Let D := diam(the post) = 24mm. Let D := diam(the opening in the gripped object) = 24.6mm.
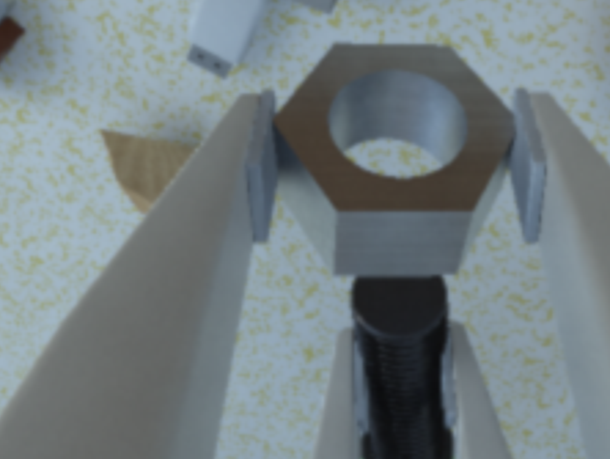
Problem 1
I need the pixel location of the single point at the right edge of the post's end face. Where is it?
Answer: [445, 290]
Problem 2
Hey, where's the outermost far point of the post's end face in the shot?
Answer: [396, 253]
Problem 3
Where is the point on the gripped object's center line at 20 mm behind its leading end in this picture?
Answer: [397, 122]
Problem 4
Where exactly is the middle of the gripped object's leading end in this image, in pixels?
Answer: [389, 188]
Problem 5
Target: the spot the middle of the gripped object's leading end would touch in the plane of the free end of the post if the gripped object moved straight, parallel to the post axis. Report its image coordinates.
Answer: [396, 304]
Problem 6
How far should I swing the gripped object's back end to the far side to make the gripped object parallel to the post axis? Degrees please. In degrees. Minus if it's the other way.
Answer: 1.3
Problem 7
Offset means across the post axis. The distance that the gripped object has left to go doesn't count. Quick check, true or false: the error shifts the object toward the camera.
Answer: True
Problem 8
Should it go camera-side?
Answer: No.
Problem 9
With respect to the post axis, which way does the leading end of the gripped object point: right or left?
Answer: Left
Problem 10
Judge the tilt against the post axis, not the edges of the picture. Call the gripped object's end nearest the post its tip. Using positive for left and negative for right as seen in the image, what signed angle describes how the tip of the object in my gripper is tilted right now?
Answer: 6.5°
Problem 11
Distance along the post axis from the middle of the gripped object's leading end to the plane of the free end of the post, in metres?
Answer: 0.045 m
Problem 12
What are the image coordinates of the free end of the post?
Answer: [398, 292]
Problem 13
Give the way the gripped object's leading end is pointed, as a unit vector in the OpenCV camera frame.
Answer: [-0.07, 0.68, 0.73]
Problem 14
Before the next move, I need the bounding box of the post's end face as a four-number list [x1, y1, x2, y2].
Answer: [352, 253, 445, 335]
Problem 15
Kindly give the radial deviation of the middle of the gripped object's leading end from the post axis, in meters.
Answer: 0.003 m
